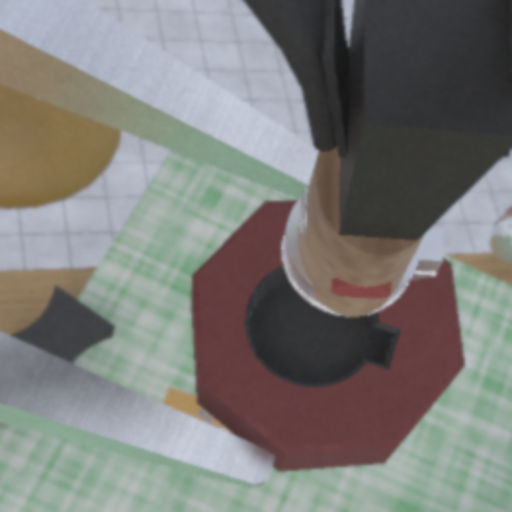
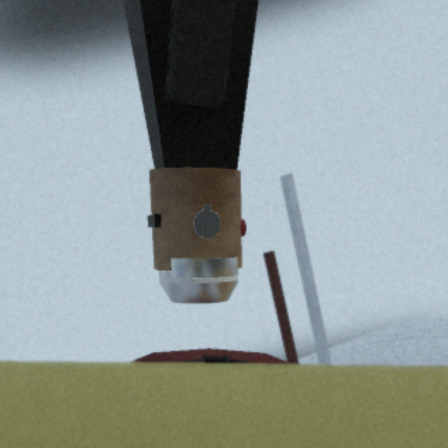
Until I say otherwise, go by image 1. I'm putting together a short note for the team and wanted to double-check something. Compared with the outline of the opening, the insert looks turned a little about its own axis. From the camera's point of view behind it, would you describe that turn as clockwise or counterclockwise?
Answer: Counterclockwise

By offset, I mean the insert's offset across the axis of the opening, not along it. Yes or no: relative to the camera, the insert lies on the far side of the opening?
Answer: Yes

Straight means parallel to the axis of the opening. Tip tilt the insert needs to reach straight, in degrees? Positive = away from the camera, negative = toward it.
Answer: +2°

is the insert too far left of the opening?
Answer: no

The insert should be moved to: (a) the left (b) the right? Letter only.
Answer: a

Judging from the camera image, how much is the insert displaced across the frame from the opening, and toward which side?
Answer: 2 mm toward the right
